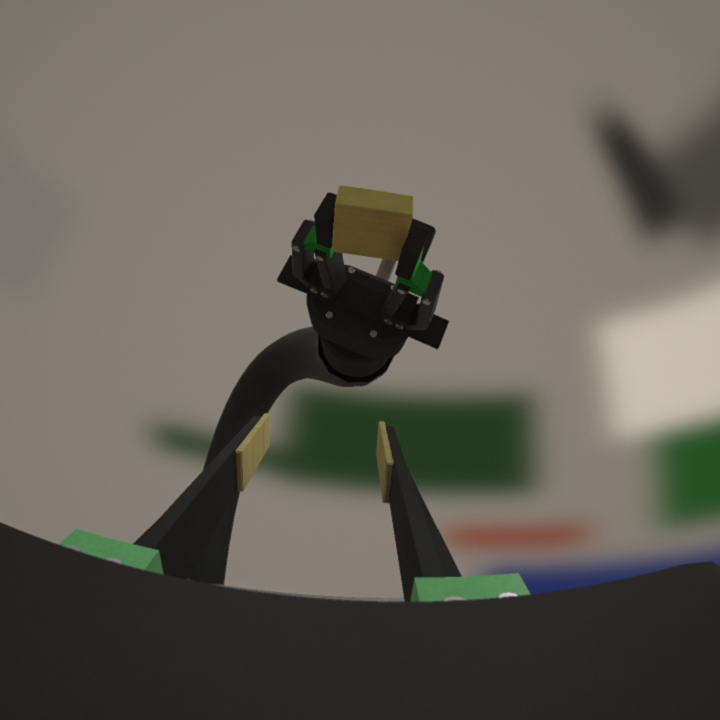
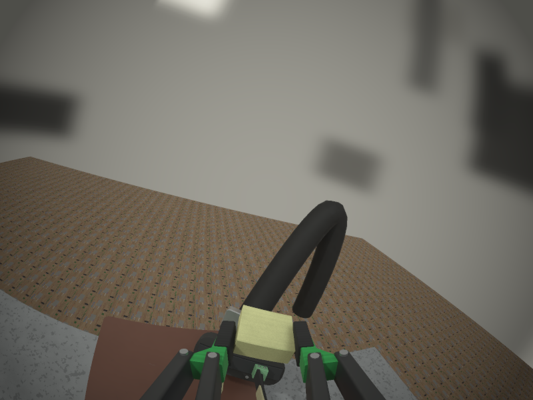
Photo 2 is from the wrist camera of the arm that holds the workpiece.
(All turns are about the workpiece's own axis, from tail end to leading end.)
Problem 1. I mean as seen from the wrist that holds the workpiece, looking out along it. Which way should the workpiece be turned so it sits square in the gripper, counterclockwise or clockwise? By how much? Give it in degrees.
17 deg counterclockwise
